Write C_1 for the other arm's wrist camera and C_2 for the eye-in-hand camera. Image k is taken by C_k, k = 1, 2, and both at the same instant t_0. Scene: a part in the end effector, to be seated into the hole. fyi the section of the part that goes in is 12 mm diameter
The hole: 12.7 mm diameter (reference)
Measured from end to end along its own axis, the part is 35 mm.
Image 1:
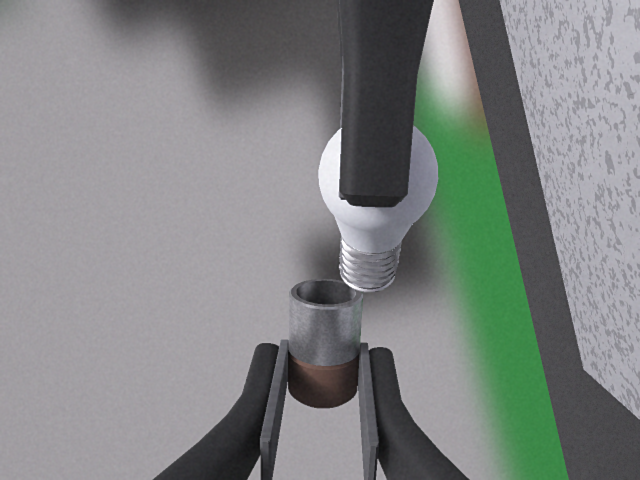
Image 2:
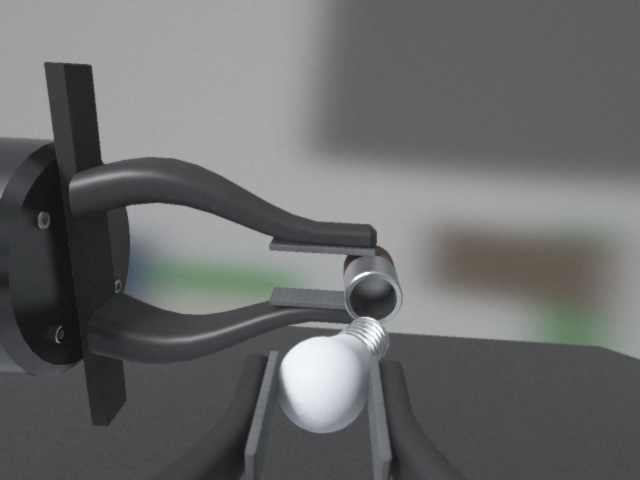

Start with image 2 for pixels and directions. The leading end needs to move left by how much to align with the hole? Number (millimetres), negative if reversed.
-2.4

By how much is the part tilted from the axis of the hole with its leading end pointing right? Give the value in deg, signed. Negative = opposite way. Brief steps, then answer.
Leading end at [369, 336]
30 mm back along its center line: [310, 395]
If it were straight, that would be at [378, 409]
The difference has a component of 65.4 px left
At about 4.78 px/mm, that's 65.4 / 4.78 = 13.7 mm
Its tail end leans asin(13.7 / 30) = 27° that way, so its leading end points right
Answer: 27

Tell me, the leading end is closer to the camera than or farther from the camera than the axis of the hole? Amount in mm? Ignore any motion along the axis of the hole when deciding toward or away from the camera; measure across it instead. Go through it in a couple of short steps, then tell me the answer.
Image 2: leading end at [369, 336], hole at [373, 299]
Image 1: leading end at [367, 271], hole at [326, 291]
Let g be the gap along the axis, d the offset away from image 2's camera, and s the offset to the right in image 2
s ≈ -2.4 mm
In image 2 it looks 9.5 mm out along the axis: 0.43 g + 0.9 d + 0.02 s = 9.5
In image 1 it looks 4.4 mm out along the axis: 0.92 g + 0.07 d + 0.39 s = 4.4
Solving: g = 5.2 mm, d = 8.1 mm
Answer: 8.1 mm farther

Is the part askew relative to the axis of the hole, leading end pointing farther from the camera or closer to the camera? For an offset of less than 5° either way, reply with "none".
farther
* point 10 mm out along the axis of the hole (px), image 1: [327, 247]
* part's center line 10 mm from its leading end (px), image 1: [371, 237]
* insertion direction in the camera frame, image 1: [-0.04, 0.96, 0.29]
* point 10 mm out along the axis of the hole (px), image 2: [376, 316]
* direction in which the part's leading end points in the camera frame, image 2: [0.48, -0.25, 0.84]
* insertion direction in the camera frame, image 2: [0.01, -0.31, 0.95]
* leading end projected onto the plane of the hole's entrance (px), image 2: [368, 327]
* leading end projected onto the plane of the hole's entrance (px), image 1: [366, 295]
